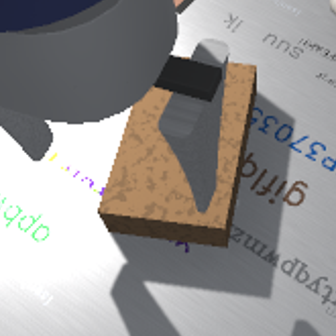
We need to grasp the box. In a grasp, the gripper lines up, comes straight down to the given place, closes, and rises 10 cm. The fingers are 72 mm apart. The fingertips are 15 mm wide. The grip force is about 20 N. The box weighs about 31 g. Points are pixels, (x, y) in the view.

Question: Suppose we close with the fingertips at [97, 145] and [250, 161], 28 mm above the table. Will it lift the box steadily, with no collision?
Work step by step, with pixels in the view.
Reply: Way in: clear.
Between the pads: nothing. They close 5 mm short of it.
Answer: No.
